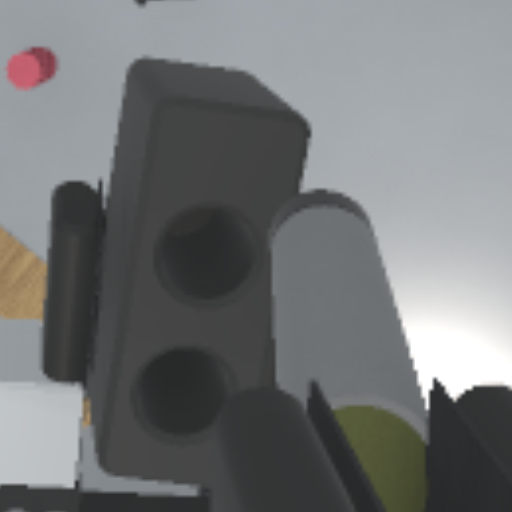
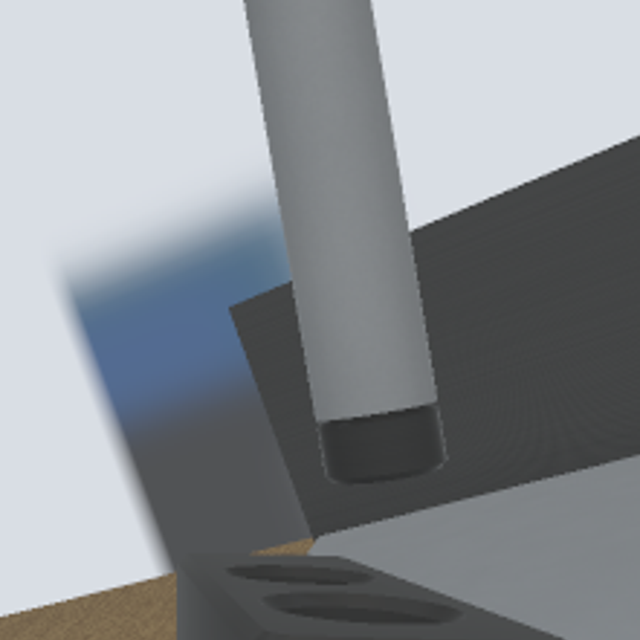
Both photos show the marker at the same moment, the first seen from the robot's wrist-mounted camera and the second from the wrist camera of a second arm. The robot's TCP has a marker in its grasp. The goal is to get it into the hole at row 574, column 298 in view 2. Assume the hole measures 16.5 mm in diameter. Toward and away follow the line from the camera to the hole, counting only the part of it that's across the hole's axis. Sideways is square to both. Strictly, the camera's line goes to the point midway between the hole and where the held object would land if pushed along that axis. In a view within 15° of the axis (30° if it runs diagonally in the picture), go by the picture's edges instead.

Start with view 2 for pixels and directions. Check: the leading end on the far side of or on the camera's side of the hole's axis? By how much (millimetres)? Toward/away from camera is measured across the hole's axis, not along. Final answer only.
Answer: Far side, 13.4 mm

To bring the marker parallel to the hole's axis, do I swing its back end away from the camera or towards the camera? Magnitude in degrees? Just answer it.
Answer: Away, 7°

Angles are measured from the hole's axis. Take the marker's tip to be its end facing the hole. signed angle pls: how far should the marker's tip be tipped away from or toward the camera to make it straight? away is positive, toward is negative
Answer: -7°

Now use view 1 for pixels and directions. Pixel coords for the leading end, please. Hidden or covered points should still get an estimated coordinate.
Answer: [320, 235]

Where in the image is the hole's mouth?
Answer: [209, 256]

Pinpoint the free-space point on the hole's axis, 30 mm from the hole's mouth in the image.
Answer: [244, 323]

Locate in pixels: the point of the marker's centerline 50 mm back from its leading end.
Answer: [345, 378]

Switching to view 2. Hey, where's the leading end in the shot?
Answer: [385, 474]

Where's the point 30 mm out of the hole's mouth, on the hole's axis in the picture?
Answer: [301, 345]

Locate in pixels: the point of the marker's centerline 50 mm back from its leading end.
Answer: [326, 121]

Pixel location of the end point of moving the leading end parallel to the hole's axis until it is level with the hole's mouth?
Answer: [384, 567]

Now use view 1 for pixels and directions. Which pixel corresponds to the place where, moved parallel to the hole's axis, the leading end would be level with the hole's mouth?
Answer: [300, 212]

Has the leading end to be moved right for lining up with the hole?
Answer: No

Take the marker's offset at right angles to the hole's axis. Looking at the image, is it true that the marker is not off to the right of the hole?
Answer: No
